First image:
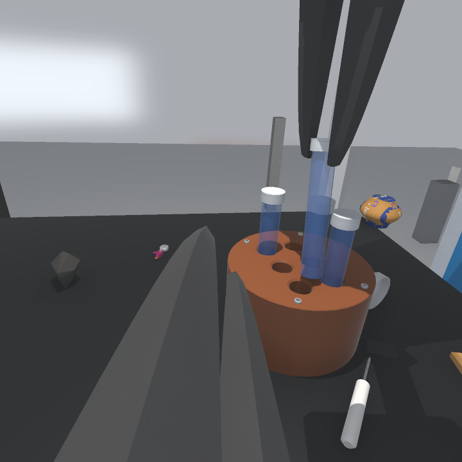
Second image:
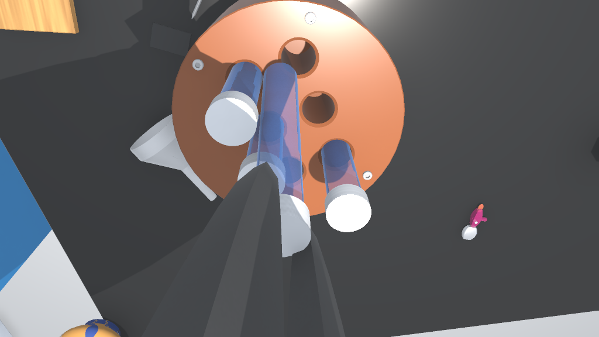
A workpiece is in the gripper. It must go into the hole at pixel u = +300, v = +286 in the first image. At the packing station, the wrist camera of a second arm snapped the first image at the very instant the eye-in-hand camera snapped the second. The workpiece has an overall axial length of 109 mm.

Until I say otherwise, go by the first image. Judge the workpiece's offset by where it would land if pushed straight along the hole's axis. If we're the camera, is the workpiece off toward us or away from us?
away from us
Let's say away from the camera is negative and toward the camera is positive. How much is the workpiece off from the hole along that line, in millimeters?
-11 mm
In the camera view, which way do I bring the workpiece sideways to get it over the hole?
To the left
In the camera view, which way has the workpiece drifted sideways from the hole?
To the right
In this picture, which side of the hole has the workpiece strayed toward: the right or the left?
It has strayed toward the right.
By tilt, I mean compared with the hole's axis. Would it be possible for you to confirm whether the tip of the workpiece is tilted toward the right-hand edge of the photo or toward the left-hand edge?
It is tilted toward the right-hand edge.
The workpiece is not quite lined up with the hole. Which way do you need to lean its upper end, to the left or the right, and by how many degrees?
To the right, 4°
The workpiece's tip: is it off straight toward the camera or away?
Toward, by 10°.
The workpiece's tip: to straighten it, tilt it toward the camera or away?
Away, by 10°.
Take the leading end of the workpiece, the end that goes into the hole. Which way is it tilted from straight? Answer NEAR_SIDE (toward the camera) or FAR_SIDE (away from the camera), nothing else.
NEAR_SIDE
